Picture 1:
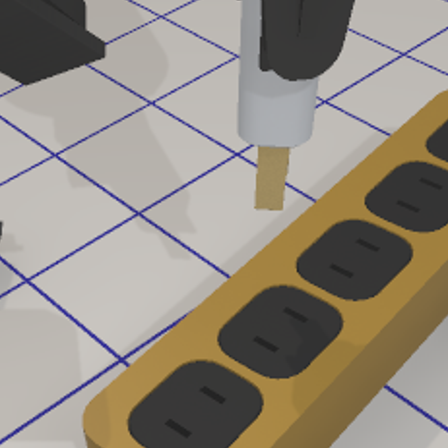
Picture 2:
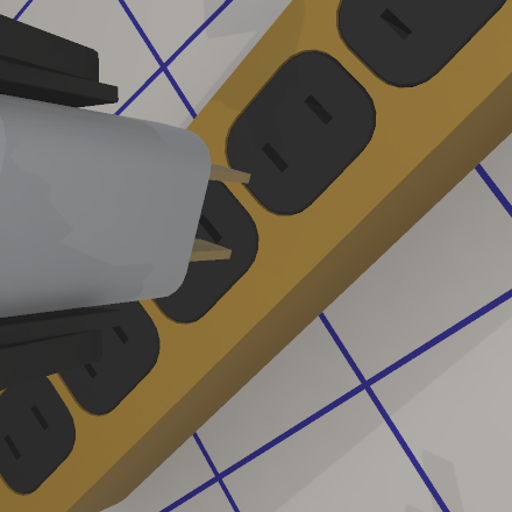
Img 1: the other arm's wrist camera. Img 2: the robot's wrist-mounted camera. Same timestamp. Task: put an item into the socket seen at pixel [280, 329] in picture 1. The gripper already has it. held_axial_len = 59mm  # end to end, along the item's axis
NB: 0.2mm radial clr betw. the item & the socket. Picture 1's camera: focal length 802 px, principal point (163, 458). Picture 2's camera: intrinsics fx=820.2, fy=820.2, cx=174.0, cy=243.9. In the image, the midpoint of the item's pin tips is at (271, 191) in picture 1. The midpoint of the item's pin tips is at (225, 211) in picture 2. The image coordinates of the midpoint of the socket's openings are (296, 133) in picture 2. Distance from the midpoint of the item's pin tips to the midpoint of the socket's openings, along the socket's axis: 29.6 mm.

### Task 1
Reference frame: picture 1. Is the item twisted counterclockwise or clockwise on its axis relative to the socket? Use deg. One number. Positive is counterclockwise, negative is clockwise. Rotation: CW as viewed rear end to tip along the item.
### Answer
31
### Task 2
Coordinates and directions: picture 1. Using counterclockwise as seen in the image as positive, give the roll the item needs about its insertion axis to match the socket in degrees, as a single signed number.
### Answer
-31
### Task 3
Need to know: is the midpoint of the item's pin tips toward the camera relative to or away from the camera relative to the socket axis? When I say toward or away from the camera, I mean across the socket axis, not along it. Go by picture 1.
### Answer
Away
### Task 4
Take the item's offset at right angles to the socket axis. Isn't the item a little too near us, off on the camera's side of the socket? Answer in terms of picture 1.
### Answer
No
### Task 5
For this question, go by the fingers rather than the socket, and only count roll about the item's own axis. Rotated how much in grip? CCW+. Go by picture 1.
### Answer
-17°
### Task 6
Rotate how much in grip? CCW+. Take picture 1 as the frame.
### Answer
+17°
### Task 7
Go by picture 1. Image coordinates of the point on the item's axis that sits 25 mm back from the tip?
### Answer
(279, 88)
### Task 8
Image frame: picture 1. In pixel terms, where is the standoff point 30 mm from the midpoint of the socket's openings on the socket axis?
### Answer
(291, 233)
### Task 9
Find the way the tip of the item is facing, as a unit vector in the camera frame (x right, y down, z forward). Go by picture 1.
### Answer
[0.04, 0.57, 0.82]
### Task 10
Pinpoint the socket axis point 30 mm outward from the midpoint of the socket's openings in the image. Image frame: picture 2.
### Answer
(216, 117)
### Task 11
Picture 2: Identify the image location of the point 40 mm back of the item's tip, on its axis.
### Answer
(60, 207)
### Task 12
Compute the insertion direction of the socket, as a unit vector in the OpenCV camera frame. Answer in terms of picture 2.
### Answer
[0.56, -0.02, 0.83]
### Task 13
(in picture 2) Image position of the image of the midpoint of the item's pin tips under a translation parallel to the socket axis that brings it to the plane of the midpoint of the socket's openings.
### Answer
(302, 213)
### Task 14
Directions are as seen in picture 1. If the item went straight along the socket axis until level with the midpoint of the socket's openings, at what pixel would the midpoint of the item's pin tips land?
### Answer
(263, 287)
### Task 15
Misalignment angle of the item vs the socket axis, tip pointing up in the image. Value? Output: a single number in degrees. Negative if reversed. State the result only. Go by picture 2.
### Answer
0
